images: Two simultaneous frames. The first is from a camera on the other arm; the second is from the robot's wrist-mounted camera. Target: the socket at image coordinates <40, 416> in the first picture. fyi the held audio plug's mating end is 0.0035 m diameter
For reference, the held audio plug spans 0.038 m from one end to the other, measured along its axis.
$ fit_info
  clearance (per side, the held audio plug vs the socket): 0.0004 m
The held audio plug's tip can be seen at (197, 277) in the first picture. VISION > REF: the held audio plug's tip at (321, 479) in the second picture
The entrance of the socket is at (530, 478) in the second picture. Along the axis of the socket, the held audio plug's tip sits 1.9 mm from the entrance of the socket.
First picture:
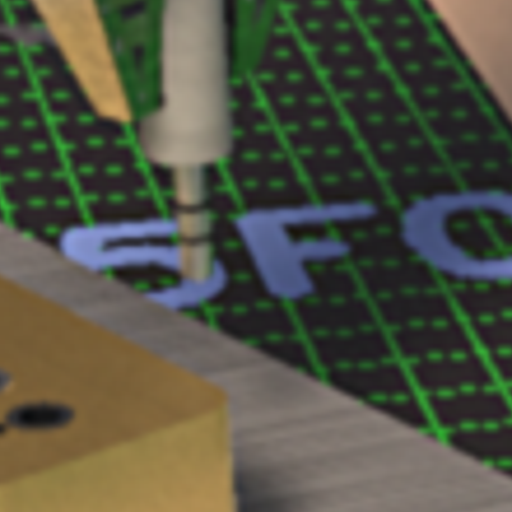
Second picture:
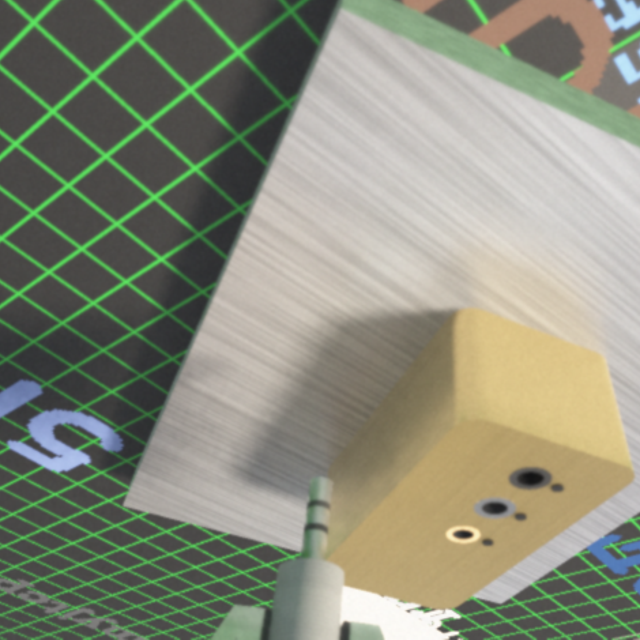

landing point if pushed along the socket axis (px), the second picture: (323, 468)
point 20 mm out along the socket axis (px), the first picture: (22, 220)
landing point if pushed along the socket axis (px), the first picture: (198, 294)

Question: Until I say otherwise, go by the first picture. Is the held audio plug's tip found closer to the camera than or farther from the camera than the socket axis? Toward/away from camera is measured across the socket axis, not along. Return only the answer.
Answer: farther

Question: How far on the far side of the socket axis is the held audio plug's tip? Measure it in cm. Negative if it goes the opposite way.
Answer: 2.77
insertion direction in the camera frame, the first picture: [-0.03, 0.84, 0.54]

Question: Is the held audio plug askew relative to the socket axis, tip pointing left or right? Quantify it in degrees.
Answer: right, 1°
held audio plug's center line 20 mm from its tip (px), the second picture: (305, 619)
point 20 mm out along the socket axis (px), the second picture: (547, 617)
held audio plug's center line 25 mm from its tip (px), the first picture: (179, 42)

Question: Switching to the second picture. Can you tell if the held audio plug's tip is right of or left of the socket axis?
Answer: left

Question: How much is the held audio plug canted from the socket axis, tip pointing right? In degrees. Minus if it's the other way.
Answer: -1

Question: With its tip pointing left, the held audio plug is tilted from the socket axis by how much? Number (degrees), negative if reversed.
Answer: 1
